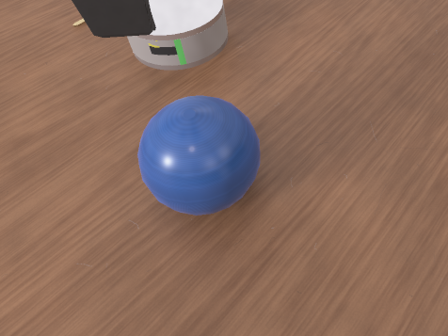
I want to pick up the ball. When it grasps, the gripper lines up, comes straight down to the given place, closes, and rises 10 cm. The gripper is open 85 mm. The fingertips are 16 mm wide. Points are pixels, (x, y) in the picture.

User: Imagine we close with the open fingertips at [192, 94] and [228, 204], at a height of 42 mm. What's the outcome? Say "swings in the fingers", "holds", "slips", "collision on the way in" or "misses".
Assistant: holds
